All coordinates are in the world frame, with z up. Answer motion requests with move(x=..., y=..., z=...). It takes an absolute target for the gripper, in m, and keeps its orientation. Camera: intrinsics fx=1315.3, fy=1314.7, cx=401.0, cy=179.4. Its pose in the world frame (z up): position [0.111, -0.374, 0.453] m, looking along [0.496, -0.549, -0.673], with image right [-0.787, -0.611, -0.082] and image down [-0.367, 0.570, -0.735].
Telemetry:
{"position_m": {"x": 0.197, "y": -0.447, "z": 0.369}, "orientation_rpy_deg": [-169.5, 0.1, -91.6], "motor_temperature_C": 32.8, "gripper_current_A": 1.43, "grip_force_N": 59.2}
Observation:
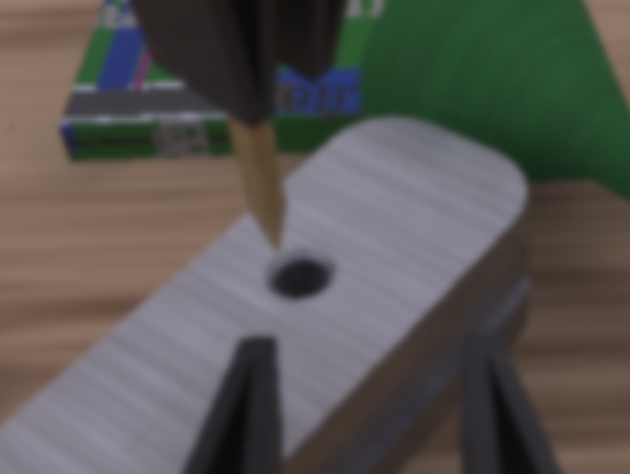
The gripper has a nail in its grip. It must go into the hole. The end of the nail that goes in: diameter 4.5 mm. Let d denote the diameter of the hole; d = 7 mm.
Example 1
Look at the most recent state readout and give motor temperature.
32.8 C
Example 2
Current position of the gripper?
{"x": 0.197, "y": -0.447, "z": 0.369}
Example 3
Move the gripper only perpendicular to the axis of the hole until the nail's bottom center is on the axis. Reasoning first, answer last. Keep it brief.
Now at {"x": 0.197, "y": -0.447, "z": 0.369}
Move by {"x": 0.001, "y": -0.004, "z": 0.000}
x: 0.197 + 0.001 = 0.198
y: -0.447 - 0.004 = -0.451
z: 0.369 + 0.000 = 0.369
So: move(x=0.198, y=-0.451, z=0.369)
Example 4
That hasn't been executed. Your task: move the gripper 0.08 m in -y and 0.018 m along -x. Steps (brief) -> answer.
Now at {"x": 0.197, "y": -0.447, "z": 0.369}
Move by {"x": -0.018, "y": -0.080, "z": 0.000}
x: 0.197 - 0.018 = 0.179
y: -0.447 - 0.080 = -0.527
z: 0.369 + 0.000 = 0.369
So: move(x=0.179, y=-0.527, z=0.369)
